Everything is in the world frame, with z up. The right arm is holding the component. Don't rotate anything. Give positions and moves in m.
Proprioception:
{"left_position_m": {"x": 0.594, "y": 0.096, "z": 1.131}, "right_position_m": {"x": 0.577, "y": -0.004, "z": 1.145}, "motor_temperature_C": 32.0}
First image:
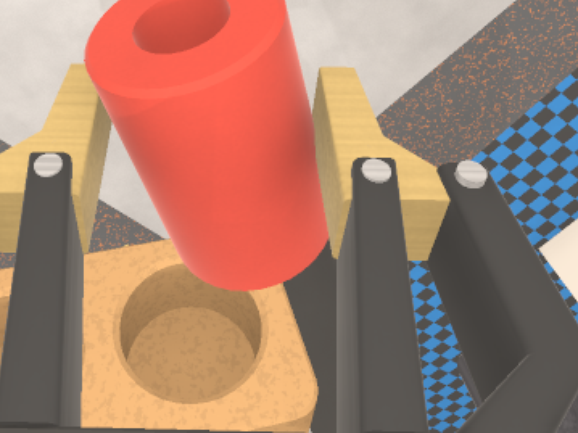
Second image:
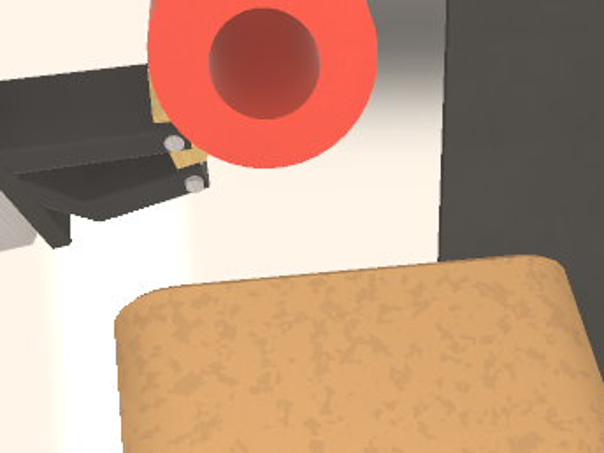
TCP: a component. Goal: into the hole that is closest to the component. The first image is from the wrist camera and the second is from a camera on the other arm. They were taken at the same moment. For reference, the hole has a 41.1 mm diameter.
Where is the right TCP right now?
{"x": 0.577, "y": -0.004, "z": 1.145}

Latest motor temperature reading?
32.0 C

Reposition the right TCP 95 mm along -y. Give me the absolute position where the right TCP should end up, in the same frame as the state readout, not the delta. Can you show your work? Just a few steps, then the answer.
Now at {"x": 0.577, "y": -0.004, "z": 1.145}
Move by {"x": 0.000, "y": -0.095, "z": 0.000}
x: 0.577 + 0.000 = 0.577
y: -0.004 - 0.095 = -0.099
z: 1.145 + 0.000 = 1.145
Answer: {"x": 0.577, "y": -0.099, "z": 1.145}
